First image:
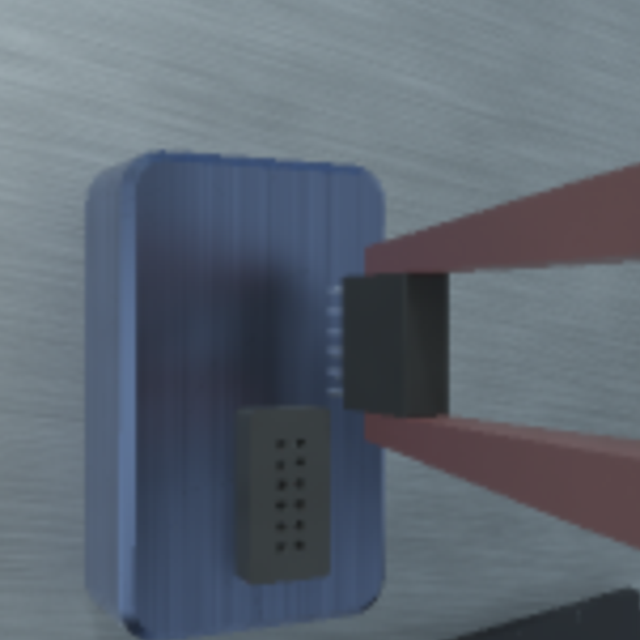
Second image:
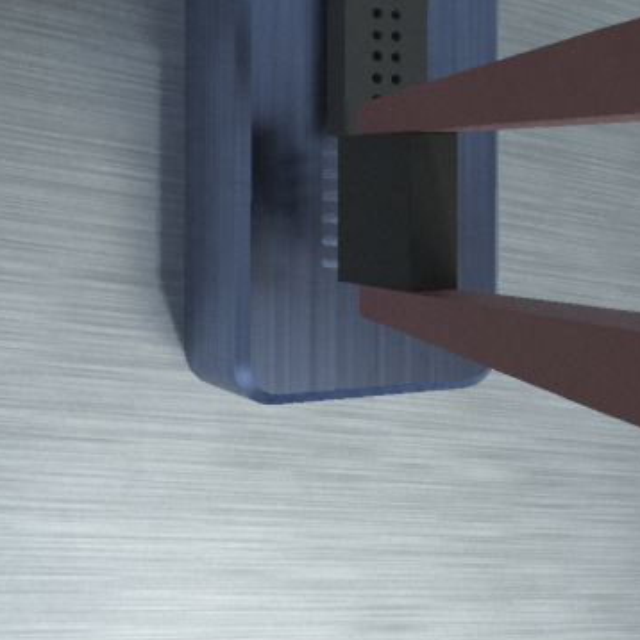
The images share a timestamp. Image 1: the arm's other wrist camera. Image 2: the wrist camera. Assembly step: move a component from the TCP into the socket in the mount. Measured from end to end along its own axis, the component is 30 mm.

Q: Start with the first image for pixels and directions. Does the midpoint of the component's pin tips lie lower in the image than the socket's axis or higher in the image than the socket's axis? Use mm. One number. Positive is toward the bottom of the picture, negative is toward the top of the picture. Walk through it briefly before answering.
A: Leading end at [340, 341], socket at [290, 495]
Gap along the axis ≈ 0.2 mm
Pushed straight in, it lands at [339, 341]
Its miss has a component of 160.0 px toward the top of the picture
Scale that way ≈ 5.83 px/mm
Offset = 160.0 / 5.83 = 27.4 mm
Answer: -27.4
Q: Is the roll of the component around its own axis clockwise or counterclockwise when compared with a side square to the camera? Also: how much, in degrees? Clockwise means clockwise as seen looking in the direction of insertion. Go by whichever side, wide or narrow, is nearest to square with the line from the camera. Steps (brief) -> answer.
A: Across its leading end, its midline runs from [340, 291] to [340, 391]
Square to the camera, that would run from [342, 291] to [338, 391]
So it's rolled about 3° counterclockwise
Answer: Counterclockwise, 3°
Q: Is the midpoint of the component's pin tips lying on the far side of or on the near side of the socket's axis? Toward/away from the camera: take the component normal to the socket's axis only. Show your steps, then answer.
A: The first image: leading end at [340, 341], socket at [290, 495]
The second image: leading end at [335, 207], socket at [386, 45]
Let g be the gap along the axis, d the offset away from the first image's camera, and s the offset downward in the first image
s ≈ -27.4 mm
In the first image it looks -0.2 mm out along the axis: 0.43 g + 0.89 d + 0.14 s = -0.2
In the second image it looks -12.7 mm out along the axis: 0.5 g - 0.8 d + 0.35 s = -12.7
Solving: g = 0.2 mm, d = 4.0 mm
Answer: Far side
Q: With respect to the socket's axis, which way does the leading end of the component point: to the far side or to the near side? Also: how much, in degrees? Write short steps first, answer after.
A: If it were straight, the component would be seen about 27° from end-on
It's seen about 27° from end-on
Its back end leans 27 - 27 = 0°
Answer: 0°
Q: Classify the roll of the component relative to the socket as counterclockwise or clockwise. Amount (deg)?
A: 0°
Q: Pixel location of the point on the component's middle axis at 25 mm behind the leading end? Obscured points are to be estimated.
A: [412, 344]
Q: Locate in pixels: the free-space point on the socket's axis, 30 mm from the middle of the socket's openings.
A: [374, 522]
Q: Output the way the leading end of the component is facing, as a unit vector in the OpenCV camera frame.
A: [-0.49, 0.00, 0.87]
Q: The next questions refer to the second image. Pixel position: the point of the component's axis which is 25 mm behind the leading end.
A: [415, 210]
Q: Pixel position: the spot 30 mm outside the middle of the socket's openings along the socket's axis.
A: [490, 26]
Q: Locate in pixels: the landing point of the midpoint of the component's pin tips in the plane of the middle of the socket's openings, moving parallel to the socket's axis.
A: [335, 207]
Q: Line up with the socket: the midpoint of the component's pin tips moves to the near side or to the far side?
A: Far side
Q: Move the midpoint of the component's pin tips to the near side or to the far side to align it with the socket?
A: Far side
